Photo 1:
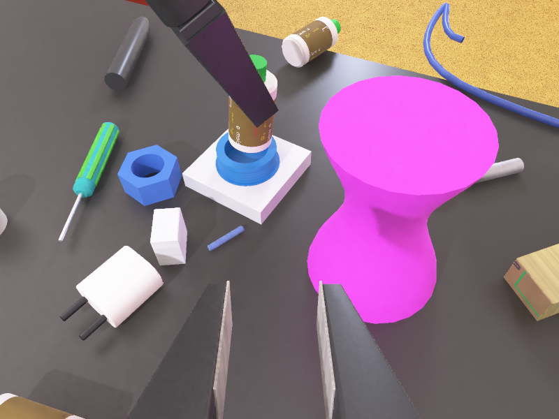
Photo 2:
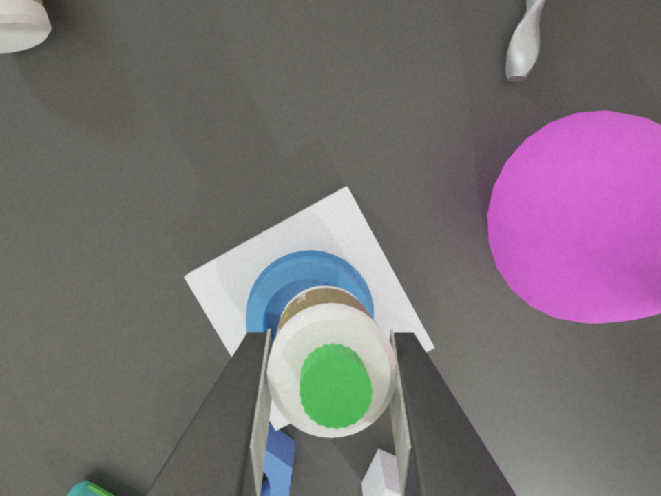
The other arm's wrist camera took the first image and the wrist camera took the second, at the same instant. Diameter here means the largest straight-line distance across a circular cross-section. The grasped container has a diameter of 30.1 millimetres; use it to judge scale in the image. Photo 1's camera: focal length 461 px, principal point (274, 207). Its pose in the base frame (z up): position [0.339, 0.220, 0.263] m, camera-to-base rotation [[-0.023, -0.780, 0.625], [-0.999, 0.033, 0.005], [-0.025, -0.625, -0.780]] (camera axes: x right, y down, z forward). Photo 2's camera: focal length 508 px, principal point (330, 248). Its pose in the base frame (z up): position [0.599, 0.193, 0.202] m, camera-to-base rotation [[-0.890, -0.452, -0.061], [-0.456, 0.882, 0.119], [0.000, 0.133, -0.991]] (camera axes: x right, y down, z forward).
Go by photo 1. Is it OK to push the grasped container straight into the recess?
No. Tilt the grasped container's rear end 6° left, pivoting on its leading end. Move the grasped container 3 mm left and 5 mm to the far side. Then slide it straight in.
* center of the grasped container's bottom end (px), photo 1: (250, 139)
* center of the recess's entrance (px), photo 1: (246, 147)
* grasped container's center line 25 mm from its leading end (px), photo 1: (251, 111)
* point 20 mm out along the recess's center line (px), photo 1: (244, 126)
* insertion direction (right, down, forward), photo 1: [0.02, 0.62, 0.78]
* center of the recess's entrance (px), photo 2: (308, 324)
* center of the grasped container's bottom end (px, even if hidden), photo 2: (324, 330)
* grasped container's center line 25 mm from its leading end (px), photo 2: (327, 348)
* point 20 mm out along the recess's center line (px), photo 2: (306, 342)
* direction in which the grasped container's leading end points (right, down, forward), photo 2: [-0.05, -0.04, 1.00]
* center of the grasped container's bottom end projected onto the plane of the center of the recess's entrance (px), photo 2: (324, 321)
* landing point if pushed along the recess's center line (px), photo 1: (251, 151)

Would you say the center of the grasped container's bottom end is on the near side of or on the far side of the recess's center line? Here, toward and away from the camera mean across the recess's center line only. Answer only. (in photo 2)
near side

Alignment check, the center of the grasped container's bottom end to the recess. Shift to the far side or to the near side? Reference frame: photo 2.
far side

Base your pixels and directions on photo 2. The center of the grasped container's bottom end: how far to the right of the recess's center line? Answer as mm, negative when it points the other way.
6
